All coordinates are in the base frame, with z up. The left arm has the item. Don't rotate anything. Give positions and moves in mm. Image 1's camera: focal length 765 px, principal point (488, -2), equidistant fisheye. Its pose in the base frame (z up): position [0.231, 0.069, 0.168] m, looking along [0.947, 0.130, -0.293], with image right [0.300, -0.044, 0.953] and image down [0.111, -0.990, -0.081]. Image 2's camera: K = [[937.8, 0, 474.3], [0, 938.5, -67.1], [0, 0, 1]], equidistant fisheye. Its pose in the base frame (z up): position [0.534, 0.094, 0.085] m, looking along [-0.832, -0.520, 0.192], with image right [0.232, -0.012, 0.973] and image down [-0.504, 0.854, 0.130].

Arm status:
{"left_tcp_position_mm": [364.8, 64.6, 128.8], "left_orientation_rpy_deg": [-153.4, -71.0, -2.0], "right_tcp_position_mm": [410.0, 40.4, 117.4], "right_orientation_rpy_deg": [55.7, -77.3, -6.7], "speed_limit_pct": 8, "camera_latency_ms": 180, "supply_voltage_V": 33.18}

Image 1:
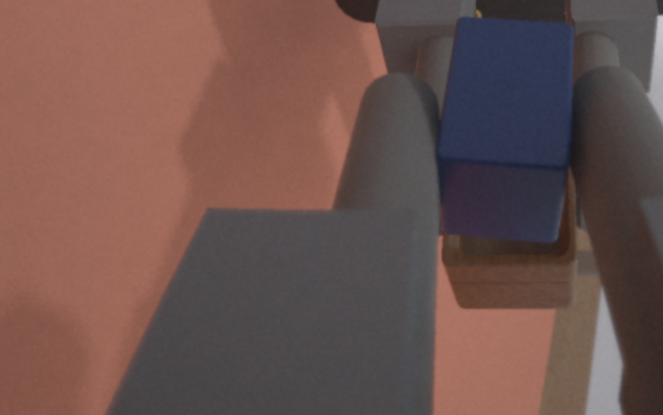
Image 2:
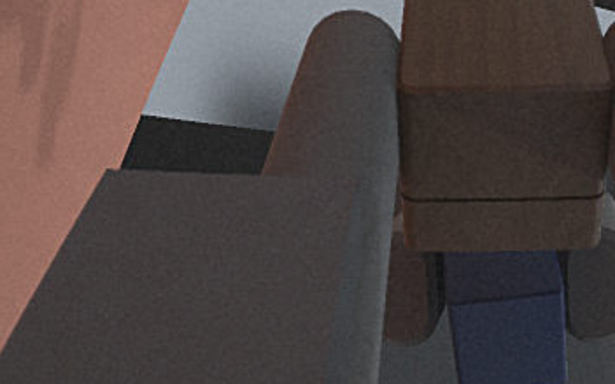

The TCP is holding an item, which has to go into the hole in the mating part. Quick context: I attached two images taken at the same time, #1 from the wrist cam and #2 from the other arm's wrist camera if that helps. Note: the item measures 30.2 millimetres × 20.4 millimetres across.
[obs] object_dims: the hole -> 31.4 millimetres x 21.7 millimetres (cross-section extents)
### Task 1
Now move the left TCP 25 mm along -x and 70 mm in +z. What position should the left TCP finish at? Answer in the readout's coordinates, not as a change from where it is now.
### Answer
[339.8, 64.6, 198.8]
